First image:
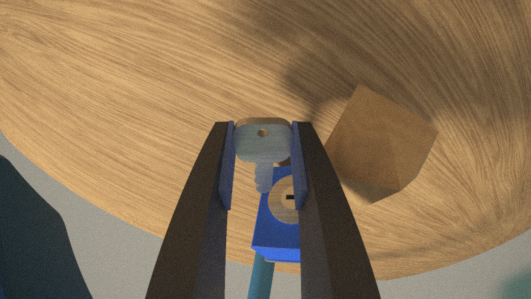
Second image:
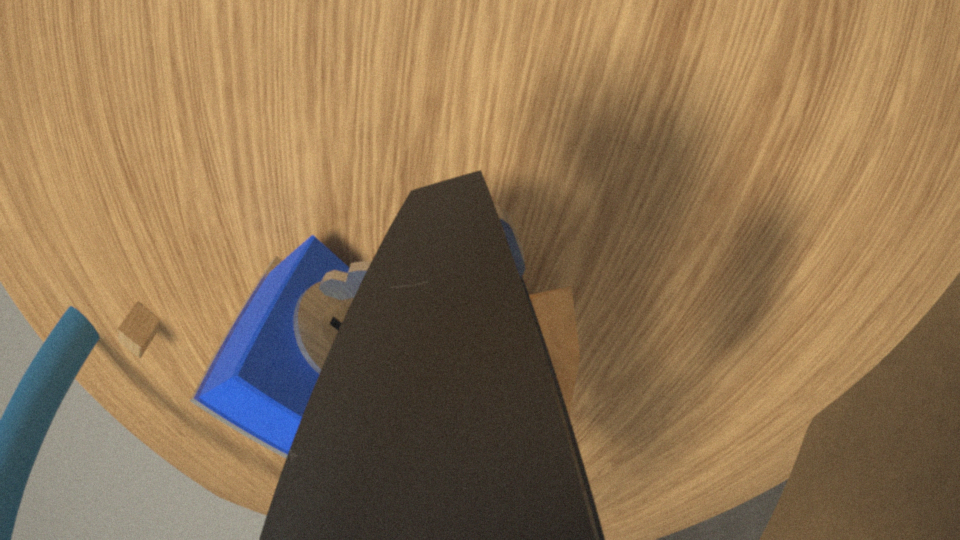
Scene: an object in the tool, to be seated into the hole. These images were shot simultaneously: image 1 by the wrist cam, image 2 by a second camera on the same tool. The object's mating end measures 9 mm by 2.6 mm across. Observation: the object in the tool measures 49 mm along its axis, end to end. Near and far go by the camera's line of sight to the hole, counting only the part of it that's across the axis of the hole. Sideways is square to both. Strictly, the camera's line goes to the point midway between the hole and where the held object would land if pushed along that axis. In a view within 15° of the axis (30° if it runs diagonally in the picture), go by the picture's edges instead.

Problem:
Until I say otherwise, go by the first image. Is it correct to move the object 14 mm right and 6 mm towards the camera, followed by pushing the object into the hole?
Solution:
Not yet. Tilt the object's back end 16 degrees left and 8 degrees away from the camera, pivoting on its tip. Roll it 9 degrees clockwise, as seen from its back end. Then make that move, and push it straight in.
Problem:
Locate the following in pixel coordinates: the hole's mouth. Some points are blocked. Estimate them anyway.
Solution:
x=294, y=197
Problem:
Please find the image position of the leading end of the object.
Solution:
x=262, y=191
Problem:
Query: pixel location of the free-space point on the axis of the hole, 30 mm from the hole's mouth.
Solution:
x=281, y=165
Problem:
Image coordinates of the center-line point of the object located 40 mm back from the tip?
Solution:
x=262, y=138
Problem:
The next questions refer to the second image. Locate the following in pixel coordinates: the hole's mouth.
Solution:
x=343, y=329
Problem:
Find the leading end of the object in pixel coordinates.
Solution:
x=323, y=287
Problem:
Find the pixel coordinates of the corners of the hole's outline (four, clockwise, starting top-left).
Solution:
x=332, y=315, x=357, y=334, x=354, y=343, x=329, y=324
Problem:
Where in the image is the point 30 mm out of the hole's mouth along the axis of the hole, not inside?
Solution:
x=419, y=289
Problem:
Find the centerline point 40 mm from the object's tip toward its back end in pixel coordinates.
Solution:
x=476, y=251
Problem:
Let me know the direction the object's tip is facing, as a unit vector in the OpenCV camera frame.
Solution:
[-0.95, 0.21, 0.24]
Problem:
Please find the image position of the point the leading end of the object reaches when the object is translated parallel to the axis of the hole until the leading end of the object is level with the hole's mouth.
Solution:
x=301, y=302
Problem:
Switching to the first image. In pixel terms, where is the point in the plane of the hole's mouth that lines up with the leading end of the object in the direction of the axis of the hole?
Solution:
x=268, y=200
